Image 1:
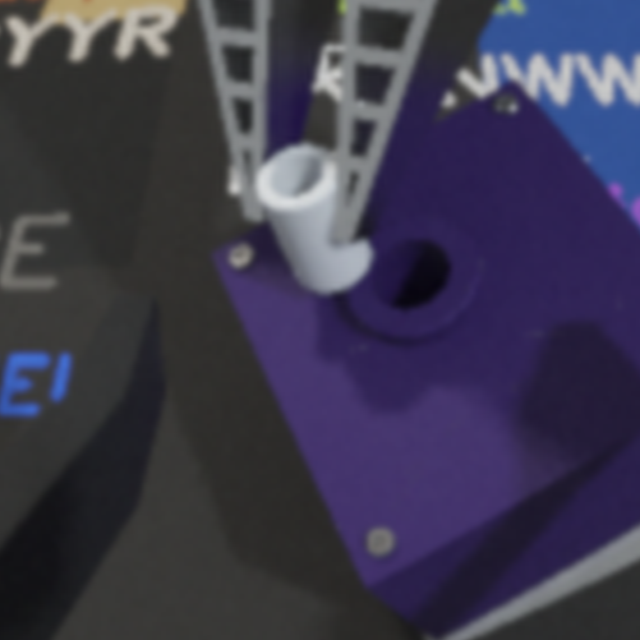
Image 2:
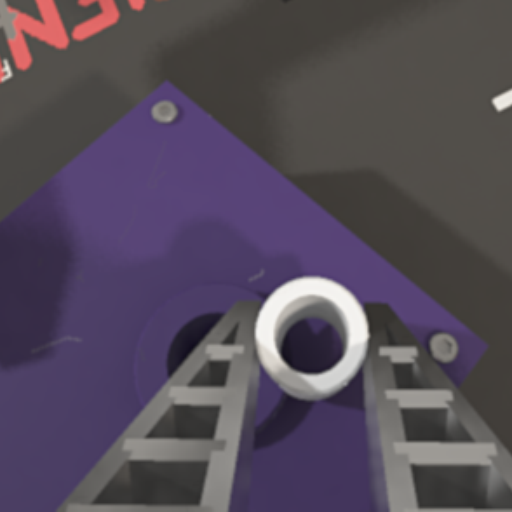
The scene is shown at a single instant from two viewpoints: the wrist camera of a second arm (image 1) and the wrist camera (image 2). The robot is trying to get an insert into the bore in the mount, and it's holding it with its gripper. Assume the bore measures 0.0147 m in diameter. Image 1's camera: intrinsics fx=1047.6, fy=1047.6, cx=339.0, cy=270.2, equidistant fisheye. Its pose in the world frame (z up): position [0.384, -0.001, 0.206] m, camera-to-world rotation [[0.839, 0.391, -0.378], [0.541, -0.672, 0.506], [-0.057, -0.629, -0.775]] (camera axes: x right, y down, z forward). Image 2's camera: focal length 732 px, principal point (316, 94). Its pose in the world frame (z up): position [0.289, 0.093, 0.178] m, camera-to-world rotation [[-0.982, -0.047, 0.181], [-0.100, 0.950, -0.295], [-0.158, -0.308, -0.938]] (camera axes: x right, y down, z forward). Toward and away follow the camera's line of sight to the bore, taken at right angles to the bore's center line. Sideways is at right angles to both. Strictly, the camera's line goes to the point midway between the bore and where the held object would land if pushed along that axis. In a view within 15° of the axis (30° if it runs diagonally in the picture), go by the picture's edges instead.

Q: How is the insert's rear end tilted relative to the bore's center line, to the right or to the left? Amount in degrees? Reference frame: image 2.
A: left, 2°
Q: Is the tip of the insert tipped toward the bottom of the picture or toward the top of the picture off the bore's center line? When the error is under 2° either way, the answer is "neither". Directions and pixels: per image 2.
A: up
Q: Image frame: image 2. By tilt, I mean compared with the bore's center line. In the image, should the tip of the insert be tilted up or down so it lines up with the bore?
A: down
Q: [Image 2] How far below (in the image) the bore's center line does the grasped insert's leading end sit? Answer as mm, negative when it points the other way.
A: -1
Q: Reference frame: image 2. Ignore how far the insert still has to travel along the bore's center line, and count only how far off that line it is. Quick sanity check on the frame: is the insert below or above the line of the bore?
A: Above
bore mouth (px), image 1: (410, 273)
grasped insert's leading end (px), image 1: (332, 259)
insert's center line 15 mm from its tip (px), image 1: (310, 207)
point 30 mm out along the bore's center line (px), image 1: (358, 177)
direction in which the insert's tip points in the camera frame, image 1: [0.25, 0.60, 0.76]
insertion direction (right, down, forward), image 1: [0.32, 0.50, 0.80]
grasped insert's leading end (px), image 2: (311, 350)
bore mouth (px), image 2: (213, 359)
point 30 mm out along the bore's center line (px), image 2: (192, 308)
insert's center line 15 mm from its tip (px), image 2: (311, 340)
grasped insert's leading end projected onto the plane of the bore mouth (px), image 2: (311, 351)
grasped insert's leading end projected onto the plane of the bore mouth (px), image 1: (334, 262)
